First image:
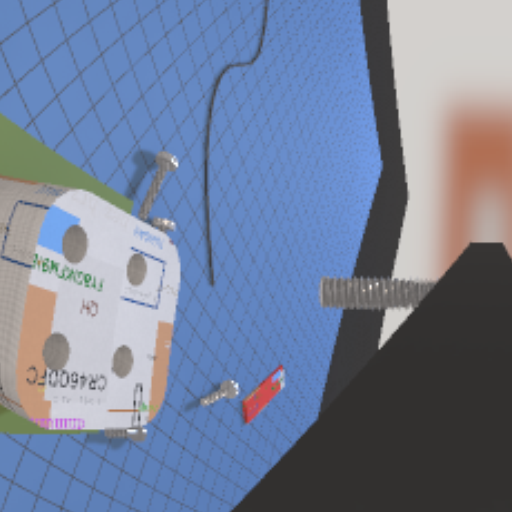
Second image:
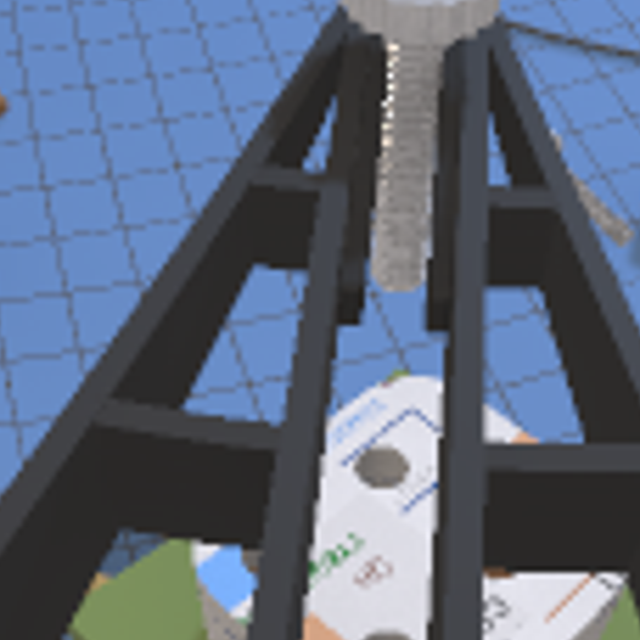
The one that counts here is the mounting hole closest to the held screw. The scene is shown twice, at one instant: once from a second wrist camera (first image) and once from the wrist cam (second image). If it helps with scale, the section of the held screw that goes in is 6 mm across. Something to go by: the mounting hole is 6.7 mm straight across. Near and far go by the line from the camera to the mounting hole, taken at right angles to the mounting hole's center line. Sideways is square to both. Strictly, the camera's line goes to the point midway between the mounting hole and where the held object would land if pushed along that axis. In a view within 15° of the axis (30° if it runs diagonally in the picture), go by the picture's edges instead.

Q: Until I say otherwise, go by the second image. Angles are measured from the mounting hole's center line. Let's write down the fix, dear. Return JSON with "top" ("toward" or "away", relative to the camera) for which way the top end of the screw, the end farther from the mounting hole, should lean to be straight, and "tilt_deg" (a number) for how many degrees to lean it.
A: {"top": "toward", "tilt_deg": 6.5}
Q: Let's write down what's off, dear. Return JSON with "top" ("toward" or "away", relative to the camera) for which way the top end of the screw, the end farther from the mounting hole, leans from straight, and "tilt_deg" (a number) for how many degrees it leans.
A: {"top": "away", "tilt_deg": 6.5}
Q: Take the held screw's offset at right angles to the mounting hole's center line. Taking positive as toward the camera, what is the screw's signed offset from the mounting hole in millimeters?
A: -2.8 mm
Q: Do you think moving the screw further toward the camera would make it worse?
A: No
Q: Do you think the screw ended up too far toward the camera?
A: No
